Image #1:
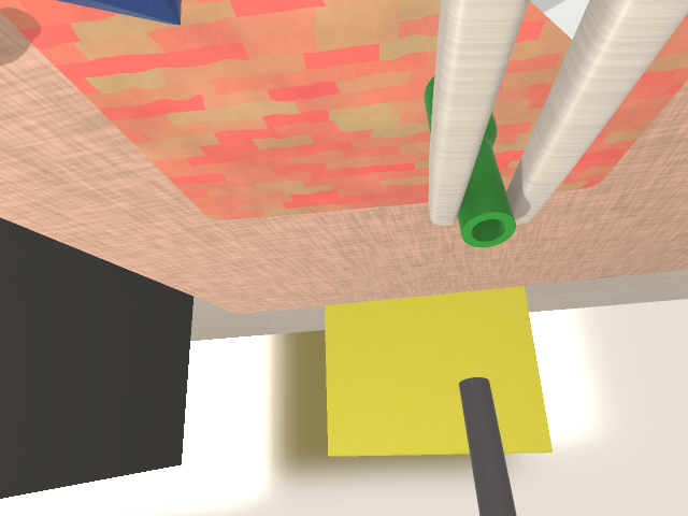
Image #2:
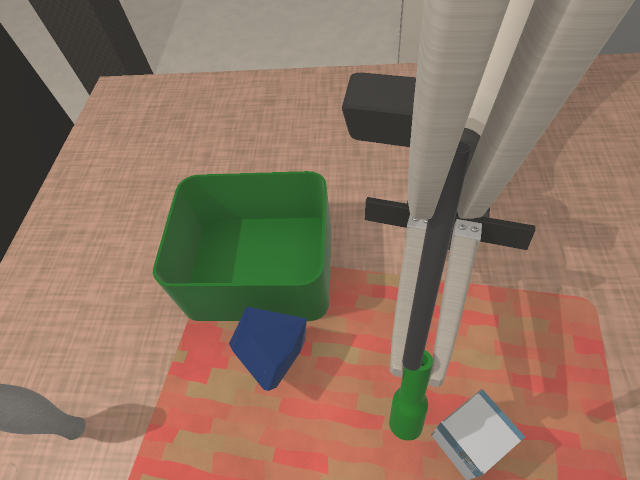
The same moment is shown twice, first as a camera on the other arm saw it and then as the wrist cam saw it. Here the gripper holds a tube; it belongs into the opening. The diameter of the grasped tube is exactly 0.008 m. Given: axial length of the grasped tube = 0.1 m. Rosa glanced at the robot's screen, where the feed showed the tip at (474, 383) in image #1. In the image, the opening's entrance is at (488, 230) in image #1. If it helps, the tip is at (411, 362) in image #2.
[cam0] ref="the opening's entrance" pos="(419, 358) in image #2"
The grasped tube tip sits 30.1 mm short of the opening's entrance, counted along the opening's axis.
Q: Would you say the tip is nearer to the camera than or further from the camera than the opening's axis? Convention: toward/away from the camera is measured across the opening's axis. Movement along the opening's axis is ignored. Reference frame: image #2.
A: Nearer
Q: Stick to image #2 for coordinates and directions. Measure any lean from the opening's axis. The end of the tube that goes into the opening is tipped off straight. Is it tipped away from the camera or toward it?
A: away
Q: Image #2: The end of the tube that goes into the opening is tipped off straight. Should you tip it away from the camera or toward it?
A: toward
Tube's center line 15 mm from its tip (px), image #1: (484, 442)
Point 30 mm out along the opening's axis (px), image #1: (515, 333)
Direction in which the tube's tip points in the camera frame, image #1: [-0.01, -0.80, 0.60]
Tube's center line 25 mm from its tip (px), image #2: (419, 323)
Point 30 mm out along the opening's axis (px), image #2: (427, 318)
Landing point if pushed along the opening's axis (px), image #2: (404, 402)
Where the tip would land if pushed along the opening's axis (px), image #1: (456, 288)
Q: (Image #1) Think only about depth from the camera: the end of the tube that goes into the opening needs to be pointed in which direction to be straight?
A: Away from the camera
